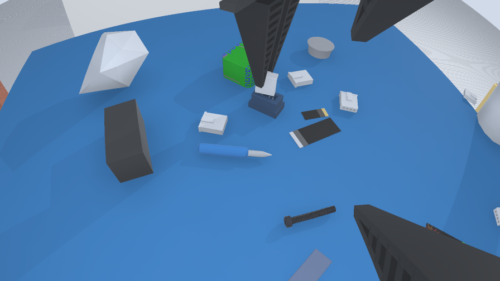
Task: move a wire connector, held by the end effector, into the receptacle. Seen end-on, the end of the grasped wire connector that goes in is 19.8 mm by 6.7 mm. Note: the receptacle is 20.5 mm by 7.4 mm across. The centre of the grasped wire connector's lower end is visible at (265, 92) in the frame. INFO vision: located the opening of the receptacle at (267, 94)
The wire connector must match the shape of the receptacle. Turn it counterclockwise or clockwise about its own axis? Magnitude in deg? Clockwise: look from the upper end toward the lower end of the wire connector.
clockwise, 15 deg
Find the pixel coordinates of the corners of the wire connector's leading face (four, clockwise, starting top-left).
(256, 88), (275, 92), (273, 96), (254, 92)
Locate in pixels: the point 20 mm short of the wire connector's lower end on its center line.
(266, 77)
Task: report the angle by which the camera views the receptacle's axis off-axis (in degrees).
48 deg
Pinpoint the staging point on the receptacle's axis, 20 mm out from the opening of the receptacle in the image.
(269, 79)
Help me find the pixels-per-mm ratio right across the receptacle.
1.0
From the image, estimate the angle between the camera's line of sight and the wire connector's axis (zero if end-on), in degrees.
48 deg
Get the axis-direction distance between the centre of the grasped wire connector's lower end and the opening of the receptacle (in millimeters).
1.5 mm
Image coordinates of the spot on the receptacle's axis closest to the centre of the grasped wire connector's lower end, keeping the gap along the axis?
(267, 93)
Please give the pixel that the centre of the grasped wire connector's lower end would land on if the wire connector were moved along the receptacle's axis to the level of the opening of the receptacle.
(265, 93)
